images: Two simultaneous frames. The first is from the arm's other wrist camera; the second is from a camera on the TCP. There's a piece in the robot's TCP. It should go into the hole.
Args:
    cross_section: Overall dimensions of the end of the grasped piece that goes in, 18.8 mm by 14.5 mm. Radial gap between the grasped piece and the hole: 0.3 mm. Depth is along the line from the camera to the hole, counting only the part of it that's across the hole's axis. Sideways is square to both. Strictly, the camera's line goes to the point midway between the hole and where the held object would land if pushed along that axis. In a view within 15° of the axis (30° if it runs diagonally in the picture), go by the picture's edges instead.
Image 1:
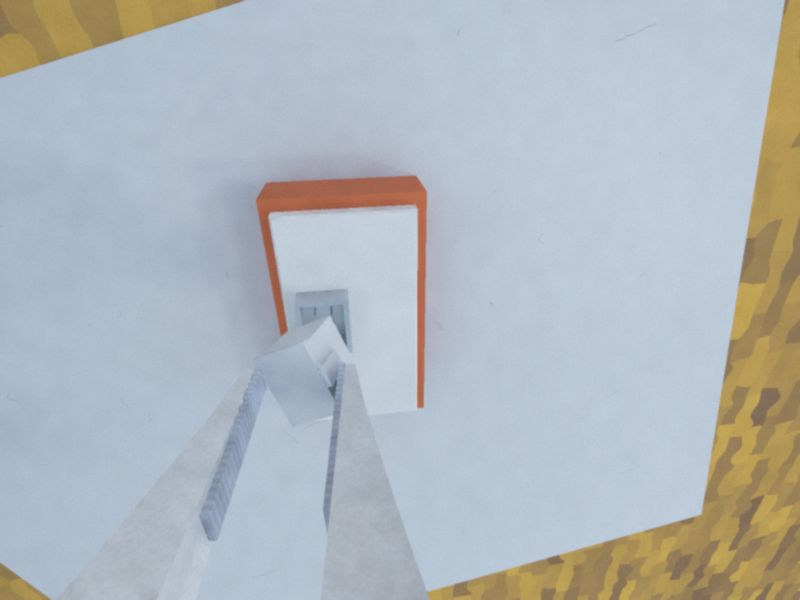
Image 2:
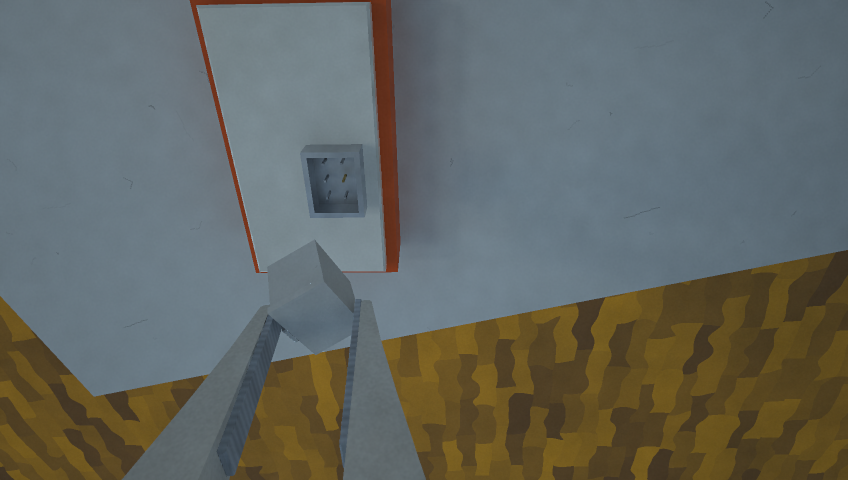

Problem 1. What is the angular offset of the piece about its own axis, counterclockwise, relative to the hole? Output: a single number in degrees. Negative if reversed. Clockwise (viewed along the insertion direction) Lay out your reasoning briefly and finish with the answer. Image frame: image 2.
Across its leading end, its midline runs from (288,286) to (333,260)
Matched to the hole, that would run from (283,279) to (336,268)
So it's rolled about 24° counterclockwise
So: 24
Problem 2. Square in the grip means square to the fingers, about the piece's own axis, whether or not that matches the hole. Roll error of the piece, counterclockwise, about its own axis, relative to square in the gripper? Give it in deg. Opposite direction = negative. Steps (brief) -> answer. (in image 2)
Across its leading end, its midline runs from (288,286) to (333,260)
Square in the fingers, that would run from (283,279) to (336,268)
So it's rolled about 24° counterclockwise
So: 24
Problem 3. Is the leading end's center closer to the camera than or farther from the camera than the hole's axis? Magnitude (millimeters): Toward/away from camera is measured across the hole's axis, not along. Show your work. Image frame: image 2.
Image 2: leading end at (310,273), hole at (333,186)
Image 1: leading end at (324,351), hole at (324,329)
Let g be the gap along the axis, d the offset away from image 2's camera, and s the offset to the right in image 2
s ≈ 3.9 mm
In image 2 it looks 24.6 mm out along the axis: 0.43 g + 0.9 d - 0.03 s = 24.6
In image 1 it looks 6.4 mm out along the axis: 0.54 g - 0.8 d - 0.27 s = 6.4
Solving: g = 31.9 mm, d = 12.2 mm
So: farther, 12.2 mm
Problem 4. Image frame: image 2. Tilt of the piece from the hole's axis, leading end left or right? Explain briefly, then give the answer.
Leading end at (310,273)
10 mm back along its center line: (315,298)
If it were straight, that would be at (301,295)
The difference has a component of 13.6 px right
At about 3.93 px/mm, that's 13.6 / 3.93 = 3.5 mm
Its back end leans asin(3.5 / 10) = 20° that way, so its leading end points left
So: left
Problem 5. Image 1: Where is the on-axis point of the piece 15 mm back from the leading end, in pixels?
(302,380)
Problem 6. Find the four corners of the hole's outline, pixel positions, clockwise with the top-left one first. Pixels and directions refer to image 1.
(299,307), (343,304), (347,349), (306,352)
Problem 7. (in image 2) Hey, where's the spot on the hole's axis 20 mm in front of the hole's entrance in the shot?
(320,213)
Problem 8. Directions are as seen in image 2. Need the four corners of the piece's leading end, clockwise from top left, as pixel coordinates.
(267,266), (314,238), (349,280), (306,305)
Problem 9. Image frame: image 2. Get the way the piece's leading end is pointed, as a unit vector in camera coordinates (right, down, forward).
[-0.31, -0.58, 0.76]
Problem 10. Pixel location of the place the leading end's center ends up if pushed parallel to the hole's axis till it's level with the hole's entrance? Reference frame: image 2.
(331,221)
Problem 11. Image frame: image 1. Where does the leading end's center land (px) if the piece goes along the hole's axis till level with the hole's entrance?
(326,298)
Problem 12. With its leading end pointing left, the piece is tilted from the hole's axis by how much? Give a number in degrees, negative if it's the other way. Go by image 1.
-20
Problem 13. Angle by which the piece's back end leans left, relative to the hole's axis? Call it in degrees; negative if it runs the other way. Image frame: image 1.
20
